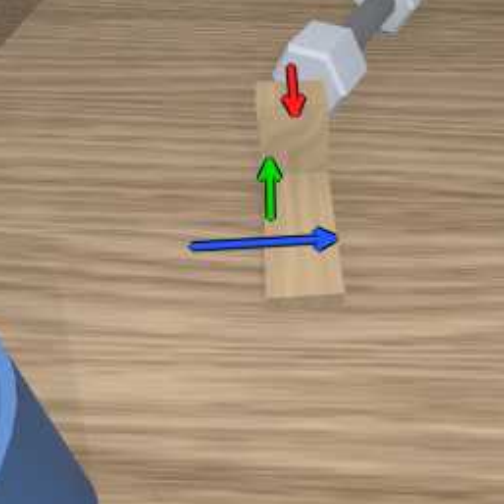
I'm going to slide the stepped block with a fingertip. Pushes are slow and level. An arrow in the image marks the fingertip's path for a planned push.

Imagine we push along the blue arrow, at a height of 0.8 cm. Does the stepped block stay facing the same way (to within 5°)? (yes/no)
no
